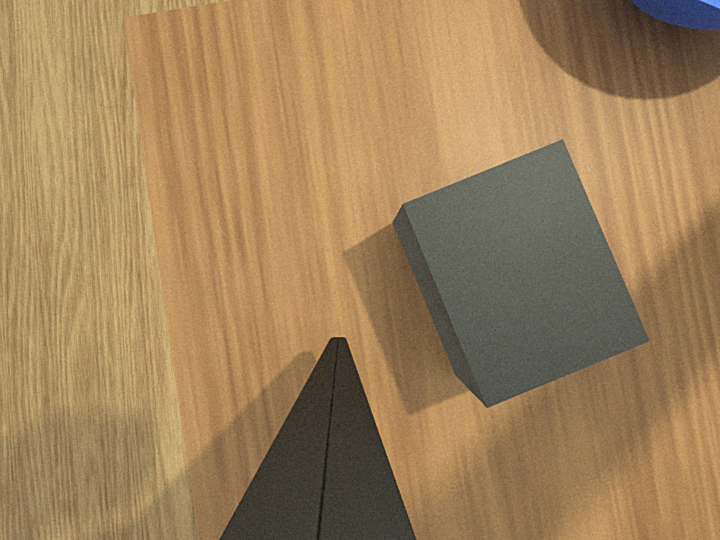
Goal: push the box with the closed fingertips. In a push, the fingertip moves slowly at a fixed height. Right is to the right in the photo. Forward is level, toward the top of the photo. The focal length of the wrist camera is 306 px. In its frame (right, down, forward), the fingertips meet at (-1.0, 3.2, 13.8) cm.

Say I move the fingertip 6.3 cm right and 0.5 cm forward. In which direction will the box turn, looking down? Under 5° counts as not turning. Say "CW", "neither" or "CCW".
CCW

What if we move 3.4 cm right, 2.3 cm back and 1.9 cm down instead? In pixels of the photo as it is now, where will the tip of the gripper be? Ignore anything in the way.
(408, 378)

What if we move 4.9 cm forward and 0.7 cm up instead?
(337, 229)

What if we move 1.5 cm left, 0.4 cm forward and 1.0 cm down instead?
(309, 328)

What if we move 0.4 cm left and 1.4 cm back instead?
(330, 373)

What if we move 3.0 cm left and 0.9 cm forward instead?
(272, 321)
